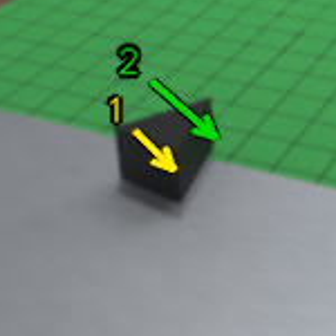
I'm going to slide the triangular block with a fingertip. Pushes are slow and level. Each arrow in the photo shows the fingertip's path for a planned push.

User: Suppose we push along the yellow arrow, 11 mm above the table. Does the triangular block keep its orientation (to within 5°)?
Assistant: No
